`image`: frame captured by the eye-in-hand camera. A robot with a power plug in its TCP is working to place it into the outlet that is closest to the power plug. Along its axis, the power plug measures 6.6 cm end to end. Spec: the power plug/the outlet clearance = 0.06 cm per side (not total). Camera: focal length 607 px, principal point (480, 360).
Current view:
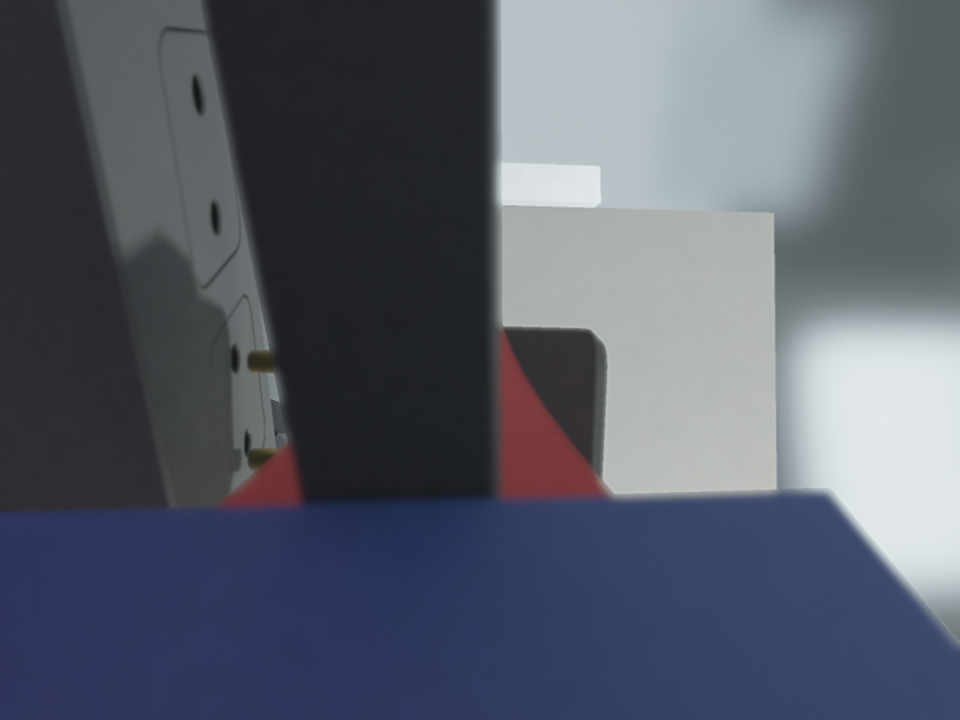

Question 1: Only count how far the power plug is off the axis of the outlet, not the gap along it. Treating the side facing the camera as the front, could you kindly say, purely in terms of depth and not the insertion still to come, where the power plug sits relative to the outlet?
In front of it

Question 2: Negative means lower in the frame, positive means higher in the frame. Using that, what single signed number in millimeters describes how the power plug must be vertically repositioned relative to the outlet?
+1.6 mm

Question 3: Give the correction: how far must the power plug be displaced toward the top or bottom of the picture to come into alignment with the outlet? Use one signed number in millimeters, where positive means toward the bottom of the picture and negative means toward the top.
-1.6 mm

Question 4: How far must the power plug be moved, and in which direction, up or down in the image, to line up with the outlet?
1.6 mm up

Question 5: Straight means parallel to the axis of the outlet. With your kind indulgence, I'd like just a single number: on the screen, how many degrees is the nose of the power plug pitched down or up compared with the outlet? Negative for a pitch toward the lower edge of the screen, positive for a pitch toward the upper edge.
+2°

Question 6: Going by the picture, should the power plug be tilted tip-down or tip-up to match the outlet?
tip-down

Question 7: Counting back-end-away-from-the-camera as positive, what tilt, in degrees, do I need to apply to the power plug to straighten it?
7 degrees

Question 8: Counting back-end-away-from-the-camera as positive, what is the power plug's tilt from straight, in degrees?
-7 degrees

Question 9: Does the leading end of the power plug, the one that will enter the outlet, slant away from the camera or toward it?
away

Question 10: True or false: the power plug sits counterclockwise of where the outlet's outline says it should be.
False.

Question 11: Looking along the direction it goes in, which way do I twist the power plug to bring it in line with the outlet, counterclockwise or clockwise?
Twist it 22° counterclockwise.

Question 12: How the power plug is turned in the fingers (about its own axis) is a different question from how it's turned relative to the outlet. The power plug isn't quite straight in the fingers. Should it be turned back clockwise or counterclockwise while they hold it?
It should be turned back counterclockwise, 22 degrees.

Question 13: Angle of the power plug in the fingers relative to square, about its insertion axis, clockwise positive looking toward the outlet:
+22°

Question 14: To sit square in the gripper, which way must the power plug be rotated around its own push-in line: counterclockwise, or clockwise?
It must be rotated counterclockwise, by 22 degrees.
